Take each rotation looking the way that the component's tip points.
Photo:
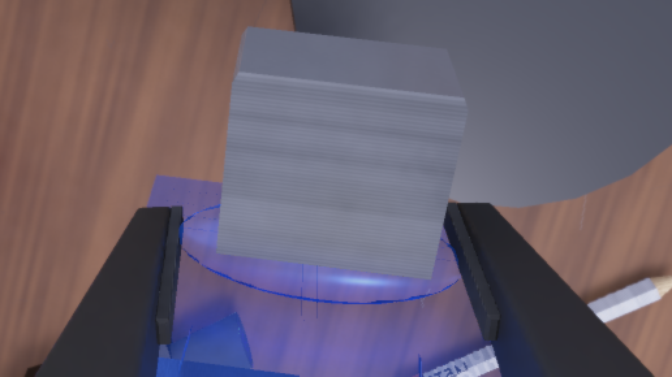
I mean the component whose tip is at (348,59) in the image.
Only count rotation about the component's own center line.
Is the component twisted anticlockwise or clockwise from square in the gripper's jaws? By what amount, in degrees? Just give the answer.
4 deg anticlockwise
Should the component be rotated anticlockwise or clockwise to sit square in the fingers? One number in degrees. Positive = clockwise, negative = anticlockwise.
4
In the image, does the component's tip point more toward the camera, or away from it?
toward
